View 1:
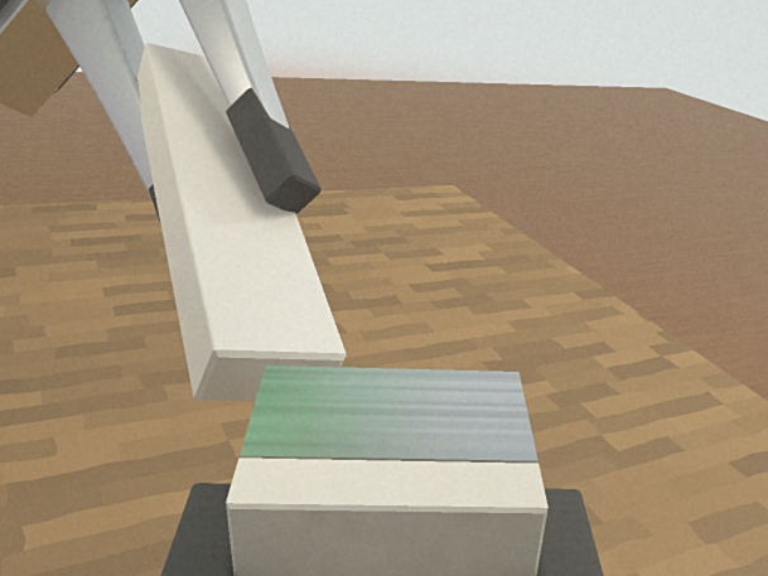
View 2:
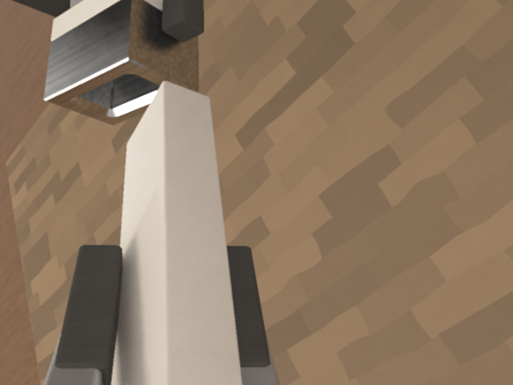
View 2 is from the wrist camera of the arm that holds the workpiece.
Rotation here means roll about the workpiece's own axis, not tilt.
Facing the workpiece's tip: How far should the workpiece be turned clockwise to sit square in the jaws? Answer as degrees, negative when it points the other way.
+24
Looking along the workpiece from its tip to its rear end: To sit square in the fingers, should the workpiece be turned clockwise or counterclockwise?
Clockwise
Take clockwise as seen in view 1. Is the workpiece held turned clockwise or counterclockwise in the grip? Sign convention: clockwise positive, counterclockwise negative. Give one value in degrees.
-24
